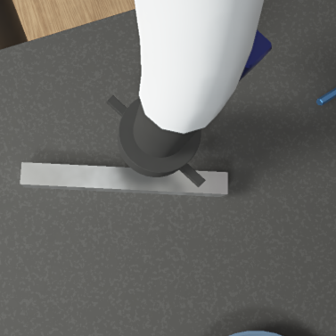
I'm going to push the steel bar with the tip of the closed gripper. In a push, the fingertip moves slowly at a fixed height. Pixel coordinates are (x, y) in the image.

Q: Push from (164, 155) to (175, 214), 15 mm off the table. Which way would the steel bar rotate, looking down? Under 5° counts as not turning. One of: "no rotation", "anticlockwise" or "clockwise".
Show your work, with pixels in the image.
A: In the image, it goes mostly down.
The center of mass is at (123, 180).
The push's line passes right of the center of mass.
Pushing down, right of the center of mass, turns it clockwise.
Answer: clockwise
